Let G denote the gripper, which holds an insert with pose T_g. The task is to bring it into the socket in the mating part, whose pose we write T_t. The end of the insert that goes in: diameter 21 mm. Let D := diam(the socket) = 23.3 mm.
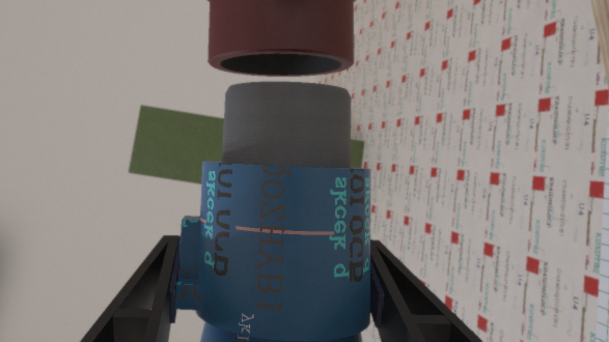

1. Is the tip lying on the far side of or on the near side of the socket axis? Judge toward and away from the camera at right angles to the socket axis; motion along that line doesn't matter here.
Near side

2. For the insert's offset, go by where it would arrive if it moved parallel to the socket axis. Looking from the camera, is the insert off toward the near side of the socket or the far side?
Near side

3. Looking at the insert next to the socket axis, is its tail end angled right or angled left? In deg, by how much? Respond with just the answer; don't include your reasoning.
Left, 1°

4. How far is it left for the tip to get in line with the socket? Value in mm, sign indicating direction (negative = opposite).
1.4
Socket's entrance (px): (280, 65)
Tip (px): (287, 90)
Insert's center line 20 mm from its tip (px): (284, 211)
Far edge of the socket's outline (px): (280, 75)
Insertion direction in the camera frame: [0.02, -0.99, 0.16]
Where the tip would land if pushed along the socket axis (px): (287, 54)
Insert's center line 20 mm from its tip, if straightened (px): (286, 211)
